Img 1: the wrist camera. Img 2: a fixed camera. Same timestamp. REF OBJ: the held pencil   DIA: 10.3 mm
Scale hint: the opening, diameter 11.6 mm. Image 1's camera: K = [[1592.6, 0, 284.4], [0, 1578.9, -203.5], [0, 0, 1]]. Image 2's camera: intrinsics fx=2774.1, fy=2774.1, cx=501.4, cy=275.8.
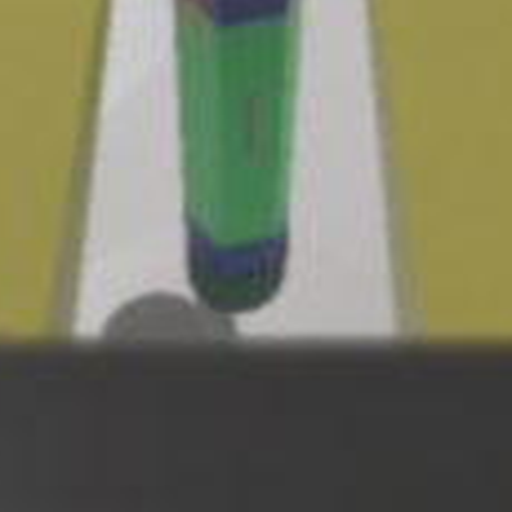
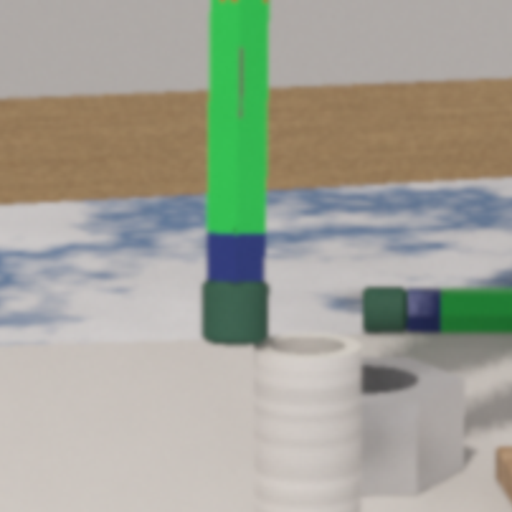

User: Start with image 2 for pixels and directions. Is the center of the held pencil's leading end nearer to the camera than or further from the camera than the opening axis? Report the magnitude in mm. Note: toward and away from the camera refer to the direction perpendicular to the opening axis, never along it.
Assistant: 0 mm
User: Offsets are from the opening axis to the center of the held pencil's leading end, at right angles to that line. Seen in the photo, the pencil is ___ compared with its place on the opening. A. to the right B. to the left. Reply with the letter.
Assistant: B
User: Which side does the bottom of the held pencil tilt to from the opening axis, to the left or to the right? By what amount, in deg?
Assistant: 1 degree left
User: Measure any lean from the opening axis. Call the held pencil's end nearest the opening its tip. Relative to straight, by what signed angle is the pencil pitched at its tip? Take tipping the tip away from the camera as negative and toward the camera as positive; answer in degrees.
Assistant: +6°
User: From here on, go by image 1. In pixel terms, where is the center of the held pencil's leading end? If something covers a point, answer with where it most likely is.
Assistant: (236, 268)
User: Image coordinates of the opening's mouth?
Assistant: (155, 346)
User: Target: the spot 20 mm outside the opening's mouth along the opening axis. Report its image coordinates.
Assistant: (133, 246)
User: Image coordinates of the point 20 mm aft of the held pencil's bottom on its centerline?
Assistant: (237, 182)
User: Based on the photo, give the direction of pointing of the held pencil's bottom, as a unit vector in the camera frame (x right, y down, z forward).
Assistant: [-0.03, 0.63, 0.78]
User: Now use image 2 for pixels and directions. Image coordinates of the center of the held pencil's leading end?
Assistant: (234, 342)
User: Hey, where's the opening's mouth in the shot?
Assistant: (307, 345)
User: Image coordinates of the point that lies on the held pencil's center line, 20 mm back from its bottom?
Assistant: (236, 211)
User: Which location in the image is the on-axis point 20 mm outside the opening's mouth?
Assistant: (307, 217)
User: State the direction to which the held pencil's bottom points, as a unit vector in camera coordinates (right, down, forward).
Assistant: [-0.02, 0.99, 0.10]
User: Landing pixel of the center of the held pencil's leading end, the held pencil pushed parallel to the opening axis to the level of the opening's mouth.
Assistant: (234, 346)
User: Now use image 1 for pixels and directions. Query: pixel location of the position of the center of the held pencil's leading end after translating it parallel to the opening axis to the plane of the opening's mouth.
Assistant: (236, 271)
